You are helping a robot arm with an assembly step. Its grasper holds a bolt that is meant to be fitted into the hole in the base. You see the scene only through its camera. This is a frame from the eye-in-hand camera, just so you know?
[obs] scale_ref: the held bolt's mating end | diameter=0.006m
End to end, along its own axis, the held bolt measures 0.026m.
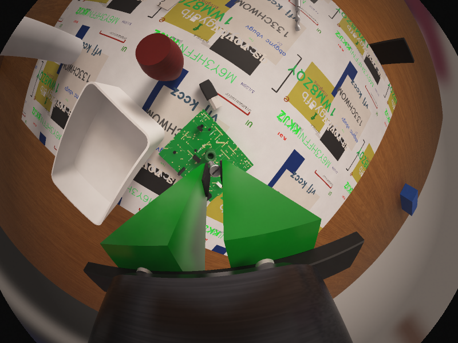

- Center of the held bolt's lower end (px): (211, 163)
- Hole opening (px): (210, 156)
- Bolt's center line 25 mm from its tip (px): (215, 170)
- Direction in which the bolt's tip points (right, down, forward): [-0.25, -0.32, 0.92]
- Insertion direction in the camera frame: [-0.13, -0.35, 0.93]
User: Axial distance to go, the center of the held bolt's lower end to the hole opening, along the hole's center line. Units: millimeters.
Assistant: Can't tell exactly when looking along the axis: roughly 22 to 42 mm. A look from the side would settle it.
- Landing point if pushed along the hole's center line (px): (210, 156)
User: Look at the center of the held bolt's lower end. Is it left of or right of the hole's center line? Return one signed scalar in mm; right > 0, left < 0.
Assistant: 0.0
